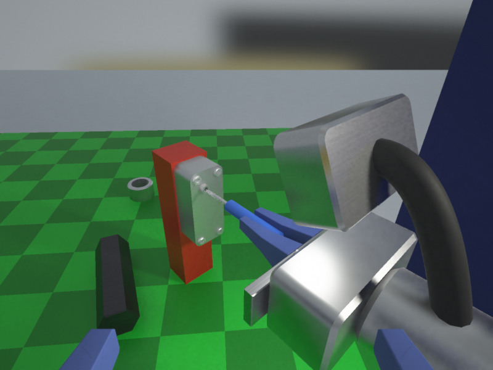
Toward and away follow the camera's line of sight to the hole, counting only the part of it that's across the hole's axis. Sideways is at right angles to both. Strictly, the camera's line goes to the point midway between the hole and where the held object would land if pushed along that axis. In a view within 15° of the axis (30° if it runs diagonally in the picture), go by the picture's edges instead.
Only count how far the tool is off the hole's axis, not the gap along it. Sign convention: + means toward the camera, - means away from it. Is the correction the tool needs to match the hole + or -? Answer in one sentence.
The correction is -.
